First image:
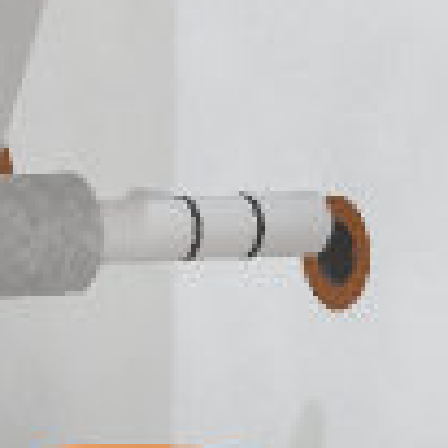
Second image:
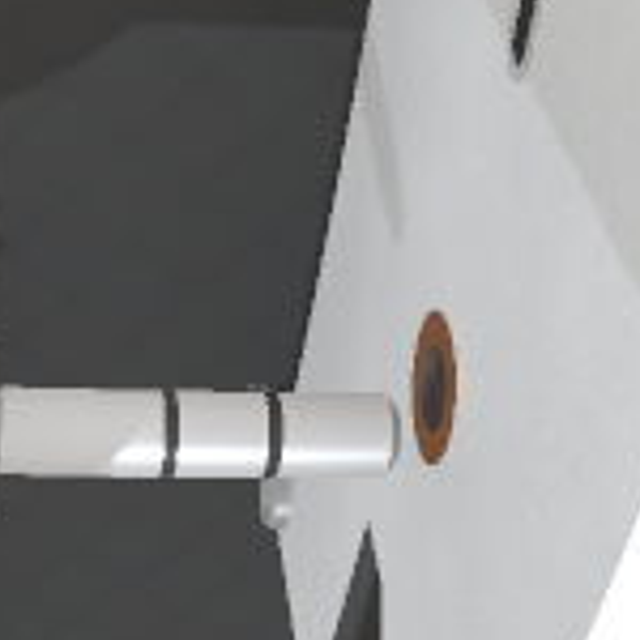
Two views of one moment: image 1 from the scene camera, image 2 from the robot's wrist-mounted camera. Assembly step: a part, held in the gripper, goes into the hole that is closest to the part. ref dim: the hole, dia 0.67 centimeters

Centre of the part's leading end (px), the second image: [393, 434]
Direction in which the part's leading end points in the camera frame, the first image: [0.83, -0.06, 0.56]
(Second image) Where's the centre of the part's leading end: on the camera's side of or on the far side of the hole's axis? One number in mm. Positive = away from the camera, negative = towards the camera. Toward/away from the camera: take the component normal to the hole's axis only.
-1
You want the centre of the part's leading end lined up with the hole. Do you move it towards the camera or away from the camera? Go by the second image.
Away
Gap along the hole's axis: 3 mm
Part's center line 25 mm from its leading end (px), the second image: [55, 431]
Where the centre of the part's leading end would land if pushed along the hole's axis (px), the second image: [437, 434]
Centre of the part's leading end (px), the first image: [319, 222]
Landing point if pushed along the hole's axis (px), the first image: [347, 221]
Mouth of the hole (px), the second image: [433, 387]
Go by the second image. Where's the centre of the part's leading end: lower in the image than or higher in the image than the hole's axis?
Lower
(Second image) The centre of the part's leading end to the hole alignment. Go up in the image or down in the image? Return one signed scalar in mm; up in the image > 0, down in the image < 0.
+3
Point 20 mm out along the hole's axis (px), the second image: [170, 386]
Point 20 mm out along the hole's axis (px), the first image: [172, 260]
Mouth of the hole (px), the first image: [336, 252]
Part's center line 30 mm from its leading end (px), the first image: [70, 233]
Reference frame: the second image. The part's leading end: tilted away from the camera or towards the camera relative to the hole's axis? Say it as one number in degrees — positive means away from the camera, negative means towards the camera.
0
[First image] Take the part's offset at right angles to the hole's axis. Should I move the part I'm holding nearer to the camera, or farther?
I should move it farther.
